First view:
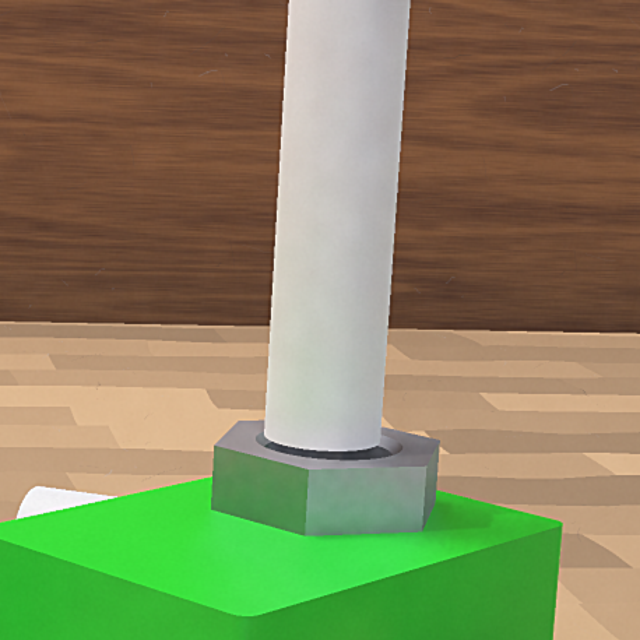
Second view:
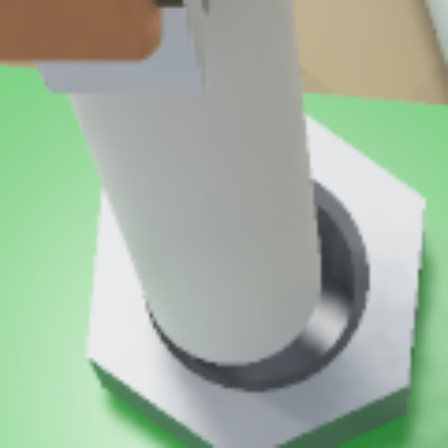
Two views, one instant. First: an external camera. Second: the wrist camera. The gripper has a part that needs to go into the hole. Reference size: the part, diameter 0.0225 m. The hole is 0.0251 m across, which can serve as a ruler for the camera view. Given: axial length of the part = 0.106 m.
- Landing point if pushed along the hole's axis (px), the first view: [321, 445]
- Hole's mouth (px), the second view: [255, 277]
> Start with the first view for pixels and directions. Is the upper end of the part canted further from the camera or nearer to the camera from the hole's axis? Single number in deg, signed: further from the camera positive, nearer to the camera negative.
0
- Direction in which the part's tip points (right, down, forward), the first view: [-0.05, 0.98, 0.19]
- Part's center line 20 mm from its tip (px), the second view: [217, 214]
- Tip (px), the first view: [322, 437]
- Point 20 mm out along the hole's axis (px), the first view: [335, 341]
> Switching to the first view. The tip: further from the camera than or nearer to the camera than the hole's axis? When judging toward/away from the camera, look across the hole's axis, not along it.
Nearer
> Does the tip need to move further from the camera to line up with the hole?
Yes
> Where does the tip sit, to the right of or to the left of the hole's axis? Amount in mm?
Left, 1.4 mm
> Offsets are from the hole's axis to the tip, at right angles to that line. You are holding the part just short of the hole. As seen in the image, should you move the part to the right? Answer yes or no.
Yes
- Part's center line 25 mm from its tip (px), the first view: [330, 310]
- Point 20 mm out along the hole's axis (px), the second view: [243, 217]
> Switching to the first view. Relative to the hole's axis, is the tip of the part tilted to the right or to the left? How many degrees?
0°
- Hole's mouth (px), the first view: [329, 442]
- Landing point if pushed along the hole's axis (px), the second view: [233, 279]
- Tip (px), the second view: [232, 275]
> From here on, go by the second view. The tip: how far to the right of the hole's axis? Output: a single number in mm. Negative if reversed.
-2.8
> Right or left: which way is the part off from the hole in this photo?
It's off to the left.
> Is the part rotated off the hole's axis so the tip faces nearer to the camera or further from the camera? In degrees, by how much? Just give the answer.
0°
